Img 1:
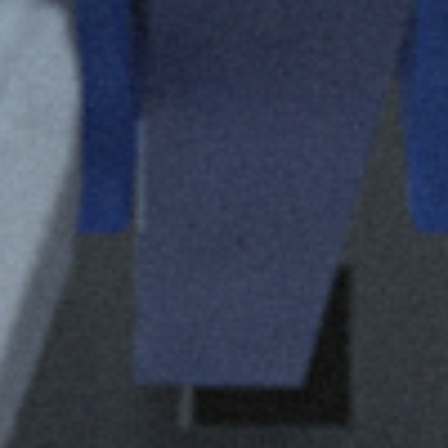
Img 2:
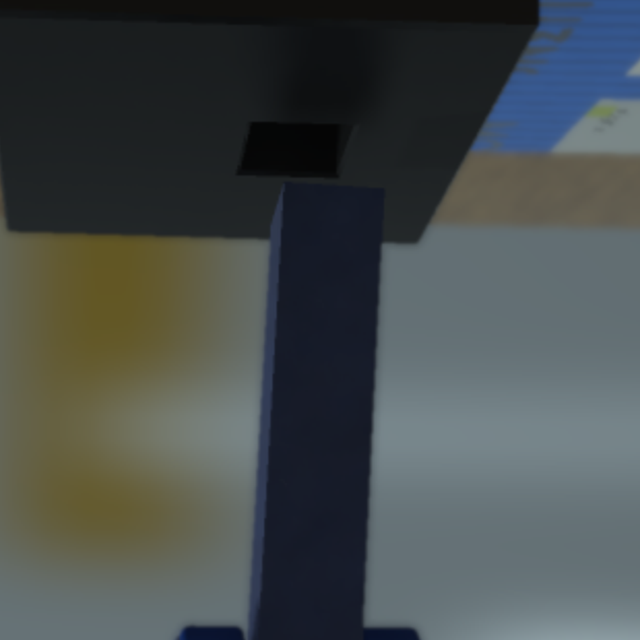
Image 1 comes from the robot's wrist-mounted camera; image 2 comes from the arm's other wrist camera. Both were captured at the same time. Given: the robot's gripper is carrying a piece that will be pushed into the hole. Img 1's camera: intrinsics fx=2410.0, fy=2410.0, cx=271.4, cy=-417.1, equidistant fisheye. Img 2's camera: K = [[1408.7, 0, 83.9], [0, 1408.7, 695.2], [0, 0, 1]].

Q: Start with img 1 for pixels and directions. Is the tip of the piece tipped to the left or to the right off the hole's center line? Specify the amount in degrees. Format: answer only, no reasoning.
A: 2° left

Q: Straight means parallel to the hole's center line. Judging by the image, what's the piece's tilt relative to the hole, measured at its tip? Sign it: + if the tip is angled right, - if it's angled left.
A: -2°

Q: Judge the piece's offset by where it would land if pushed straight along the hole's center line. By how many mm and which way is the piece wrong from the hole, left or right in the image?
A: 3.9 mm left

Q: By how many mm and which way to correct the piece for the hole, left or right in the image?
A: 3.9 mm right

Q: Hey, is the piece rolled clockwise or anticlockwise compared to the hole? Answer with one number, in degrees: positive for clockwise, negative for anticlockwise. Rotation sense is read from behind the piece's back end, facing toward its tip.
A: 0

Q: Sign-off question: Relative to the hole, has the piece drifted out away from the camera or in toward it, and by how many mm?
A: Out away from the camera, 1.1 mm

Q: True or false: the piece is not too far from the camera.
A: False
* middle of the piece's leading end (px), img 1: [218, 306]
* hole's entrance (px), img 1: [271, 346]
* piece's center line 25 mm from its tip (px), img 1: [234, 194]
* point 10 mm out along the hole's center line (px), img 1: [274, 309]
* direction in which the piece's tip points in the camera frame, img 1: [-0.06, 0.55, 0.83]
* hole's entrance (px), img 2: [295, 151]
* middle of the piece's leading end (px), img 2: [325, 208]
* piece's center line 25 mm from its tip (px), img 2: [314, 411]
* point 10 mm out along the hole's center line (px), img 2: [294, 231]
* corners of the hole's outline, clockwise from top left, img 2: [251, 123], [354, 126], [336, 176], [240, 173]
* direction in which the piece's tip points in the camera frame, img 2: [0.07, -0.99, 0.11]
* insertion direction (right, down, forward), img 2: [0.03, -0.99, 0.11]
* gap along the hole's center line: 0.64 cm
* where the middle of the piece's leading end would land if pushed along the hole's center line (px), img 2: [326, 157]
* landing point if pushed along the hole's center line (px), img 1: [218, 330]

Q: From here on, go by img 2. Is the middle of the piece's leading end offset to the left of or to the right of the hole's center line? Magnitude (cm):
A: 0.36 cm right

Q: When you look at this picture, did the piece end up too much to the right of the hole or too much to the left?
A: right

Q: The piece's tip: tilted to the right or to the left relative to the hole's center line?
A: right

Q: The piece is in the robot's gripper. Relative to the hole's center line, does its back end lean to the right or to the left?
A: left
